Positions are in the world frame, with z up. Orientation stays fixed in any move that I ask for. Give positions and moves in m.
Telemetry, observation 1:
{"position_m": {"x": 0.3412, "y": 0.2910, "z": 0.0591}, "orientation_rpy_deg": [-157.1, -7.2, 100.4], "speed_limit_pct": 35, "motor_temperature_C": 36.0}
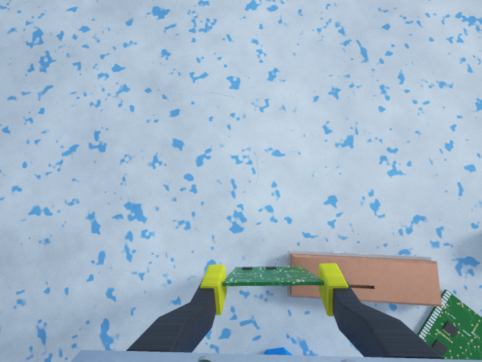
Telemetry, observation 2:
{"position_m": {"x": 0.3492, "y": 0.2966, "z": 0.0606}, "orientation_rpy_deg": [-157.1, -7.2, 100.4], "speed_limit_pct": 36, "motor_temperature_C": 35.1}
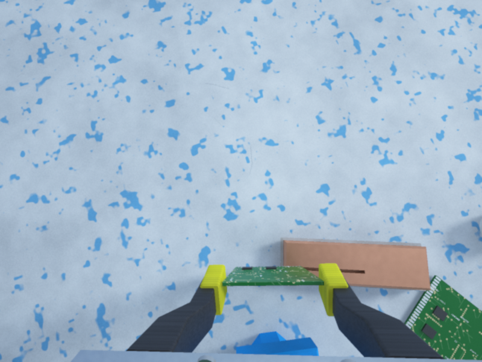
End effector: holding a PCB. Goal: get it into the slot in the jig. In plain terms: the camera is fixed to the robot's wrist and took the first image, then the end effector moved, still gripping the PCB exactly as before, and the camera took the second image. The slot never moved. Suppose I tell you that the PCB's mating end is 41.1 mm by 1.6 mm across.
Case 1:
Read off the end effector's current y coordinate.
0.2966 m
